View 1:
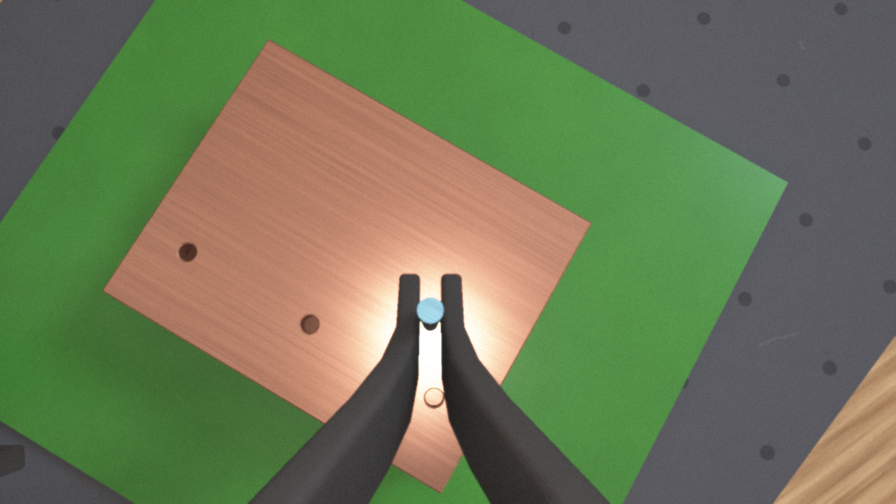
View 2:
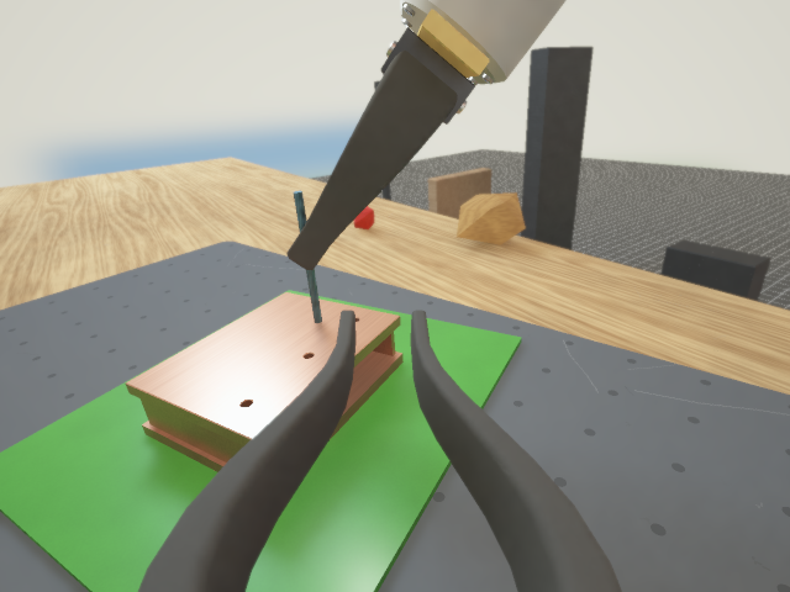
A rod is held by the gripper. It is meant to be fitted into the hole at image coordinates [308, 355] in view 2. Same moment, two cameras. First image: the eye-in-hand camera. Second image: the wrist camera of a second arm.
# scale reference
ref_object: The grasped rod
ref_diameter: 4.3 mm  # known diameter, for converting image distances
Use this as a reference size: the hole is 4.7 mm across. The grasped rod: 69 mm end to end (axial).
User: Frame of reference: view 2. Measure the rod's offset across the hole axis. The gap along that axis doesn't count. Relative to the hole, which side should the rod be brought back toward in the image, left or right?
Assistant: Left

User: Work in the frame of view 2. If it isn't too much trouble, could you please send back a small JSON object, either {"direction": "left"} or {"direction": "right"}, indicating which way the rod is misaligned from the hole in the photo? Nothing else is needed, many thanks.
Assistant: {"direction": "right"}

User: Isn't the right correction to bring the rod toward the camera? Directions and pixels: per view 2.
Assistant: Yes
